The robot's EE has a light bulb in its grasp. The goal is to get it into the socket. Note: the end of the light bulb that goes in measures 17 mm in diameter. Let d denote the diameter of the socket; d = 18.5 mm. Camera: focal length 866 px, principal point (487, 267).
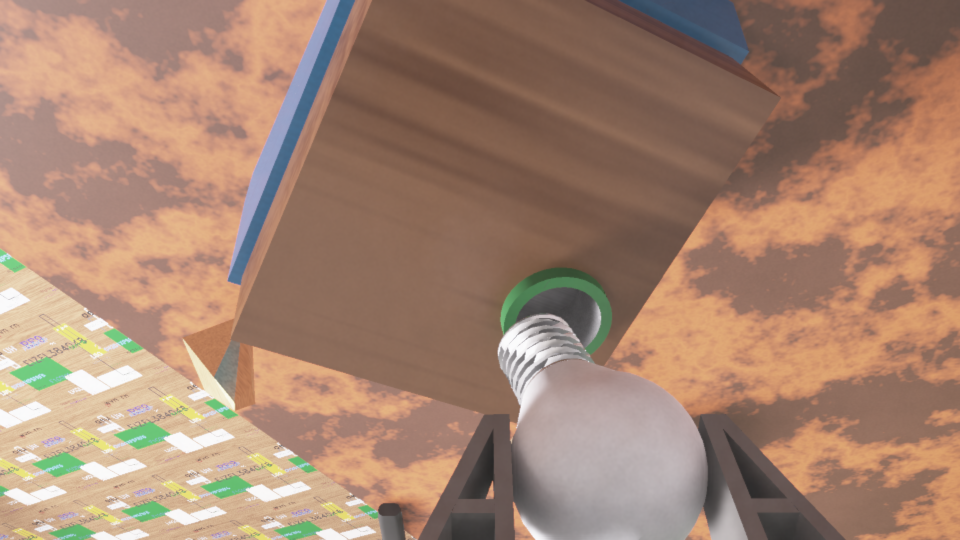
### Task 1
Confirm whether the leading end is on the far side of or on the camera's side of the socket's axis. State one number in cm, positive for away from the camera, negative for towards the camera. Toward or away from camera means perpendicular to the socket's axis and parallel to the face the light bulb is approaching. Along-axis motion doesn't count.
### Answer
0.06
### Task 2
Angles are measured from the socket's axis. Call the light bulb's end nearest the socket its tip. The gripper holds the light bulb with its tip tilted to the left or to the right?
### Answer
The tip is tilted to the left.
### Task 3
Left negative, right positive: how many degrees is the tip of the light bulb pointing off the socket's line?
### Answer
-8°
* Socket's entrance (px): (558, 324)
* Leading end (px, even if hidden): (534, 345)
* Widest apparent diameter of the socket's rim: 87 px
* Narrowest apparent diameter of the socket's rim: 70 px
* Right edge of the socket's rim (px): (599, 310)
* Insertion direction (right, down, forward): [-0.14, -0.51, 0.85]
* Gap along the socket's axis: 0.36 cm
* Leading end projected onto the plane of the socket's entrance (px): (531, 335)
